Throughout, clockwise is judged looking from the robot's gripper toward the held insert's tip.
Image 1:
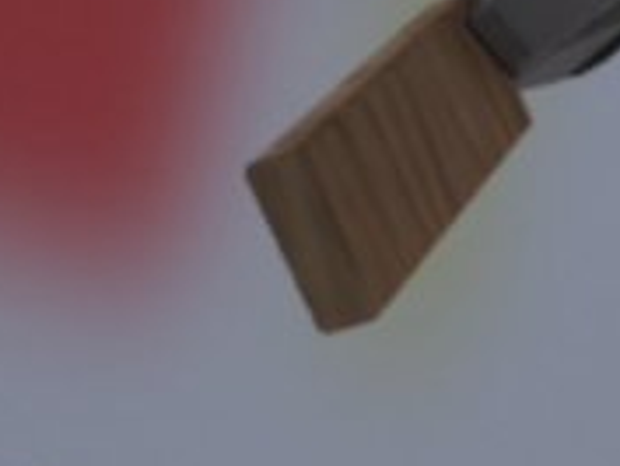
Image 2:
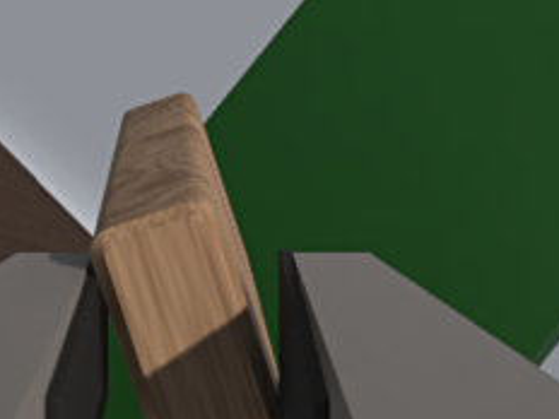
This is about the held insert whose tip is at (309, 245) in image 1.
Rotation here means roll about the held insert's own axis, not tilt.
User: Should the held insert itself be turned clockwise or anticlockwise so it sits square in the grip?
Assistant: Clockwise
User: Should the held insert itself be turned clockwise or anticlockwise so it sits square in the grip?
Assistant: Clockwise
